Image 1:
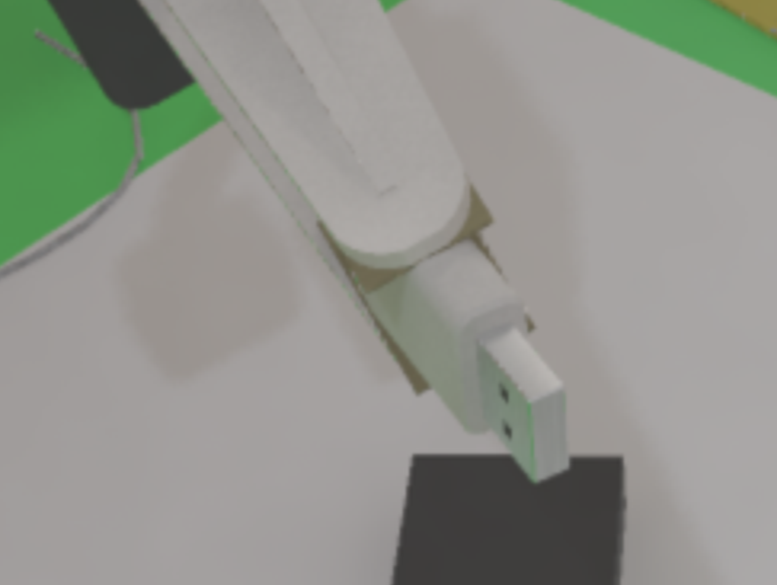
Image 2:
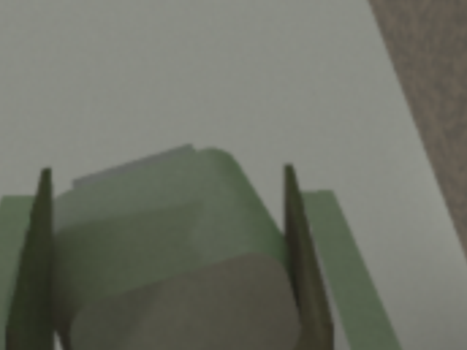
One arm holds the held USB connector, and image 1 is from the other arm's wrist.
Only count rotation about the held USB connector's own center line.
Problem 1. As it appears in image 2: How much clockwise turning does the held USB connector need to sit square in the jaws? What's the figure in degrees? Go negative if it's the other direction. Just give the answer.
15
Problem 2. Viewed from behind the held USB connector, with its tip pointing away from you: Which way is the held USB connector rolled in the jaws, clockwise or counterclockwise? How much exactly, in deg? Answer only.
counterclockwise, 15°
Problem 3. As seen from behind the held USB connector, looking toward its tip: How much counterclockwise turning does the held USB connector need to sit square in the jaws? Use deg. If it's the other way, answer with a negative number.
-15
